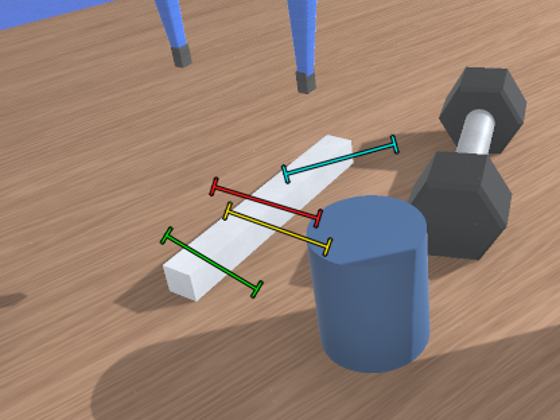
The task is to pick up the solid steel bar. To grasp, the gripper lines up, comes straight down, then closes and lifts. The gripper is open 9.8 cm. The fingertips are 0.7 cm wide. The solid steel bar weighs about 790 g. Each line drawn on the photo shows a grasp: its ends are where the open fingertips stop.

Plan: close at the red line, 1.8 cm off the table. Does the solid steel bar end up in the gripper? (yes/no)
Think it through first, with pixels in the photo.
Open fingertips: (213, 186) and (318, 218)
Way in: clear.
The fingers overlap it by 0.4 cm from their tips.
Width at the pads: 2.3 cm
Once gripped, the pads press on it head-on.
Weight: about 790 g
Center of mass: (270, 207), 0.4 cm horizontally from the middle of where it's gripped
The pads can hold that.
Answer: yes
